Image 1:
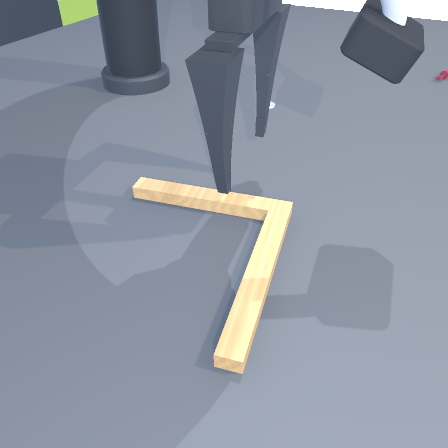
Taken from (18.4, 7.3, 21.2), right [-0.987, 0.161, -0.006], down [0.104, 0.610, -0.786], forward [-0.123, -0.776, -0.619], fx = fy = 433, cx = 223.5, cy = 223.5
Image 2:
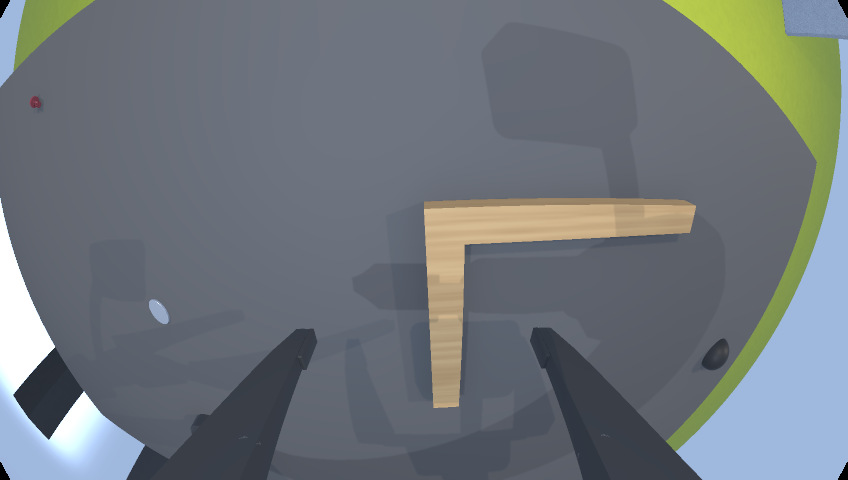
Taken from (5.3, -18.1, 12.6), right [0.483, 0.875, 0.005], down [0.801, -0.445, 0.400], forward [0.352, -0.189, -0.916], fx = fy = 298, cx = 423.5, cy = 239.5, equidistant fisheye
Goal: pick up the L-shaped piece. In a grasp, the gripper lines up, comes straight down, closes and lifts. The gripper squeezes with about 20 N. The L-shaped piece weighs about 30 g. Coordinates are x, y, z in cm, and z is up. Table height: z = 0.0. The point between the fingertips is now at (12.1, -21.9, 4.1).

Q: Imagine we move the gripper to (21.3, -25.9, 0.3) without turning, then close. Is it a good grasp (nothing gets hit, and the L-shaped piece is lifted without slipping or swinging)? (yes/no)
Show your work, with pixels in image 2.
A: Open fingertips: (375, 404) and (497, 401)
Their height above the table: 0.3 cm
Way in: clear.
Between the pads: nothing. They close 0.4 cm to the side of it.
Answer: no

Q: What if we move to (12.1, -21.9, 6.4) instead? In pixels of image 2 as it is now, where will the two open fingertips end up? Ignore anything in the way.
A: (298, 377) and (549, 376)

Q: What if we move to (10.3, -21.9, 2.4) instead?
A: (301, 278) and (506, 278)

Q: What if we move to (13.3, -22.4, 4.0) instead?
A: (324, 355) and (526, 354)
